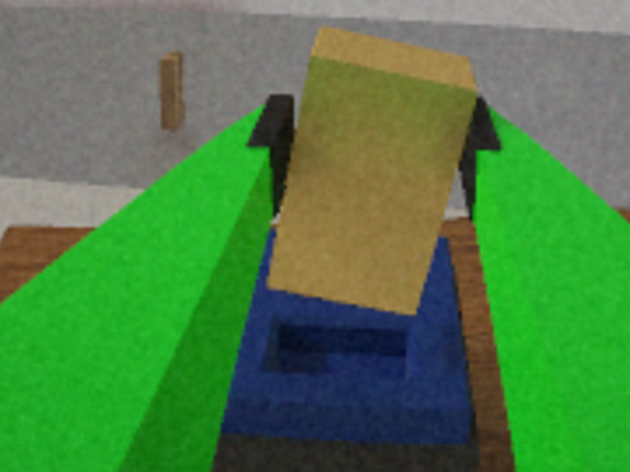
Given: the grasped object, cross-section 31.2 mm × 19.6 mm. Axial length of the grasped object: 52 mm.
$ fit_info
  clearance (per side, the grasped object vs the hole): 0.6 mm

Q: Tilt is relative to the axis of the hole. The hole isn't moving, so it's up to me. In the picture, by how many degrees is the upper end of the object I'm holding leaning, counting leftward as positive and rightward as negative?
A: -10°

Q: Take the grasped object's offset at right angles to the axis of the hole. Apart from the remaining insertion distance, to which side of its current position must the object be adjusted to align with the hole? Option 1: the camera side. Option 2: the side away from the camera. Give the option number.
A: 2

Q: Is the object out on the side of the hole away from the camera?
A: No

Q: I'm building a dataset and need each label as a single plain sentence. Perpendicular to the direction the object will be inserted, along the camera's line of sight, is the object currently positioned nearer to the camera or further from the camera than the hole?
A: It is positioned nearer to the camera.
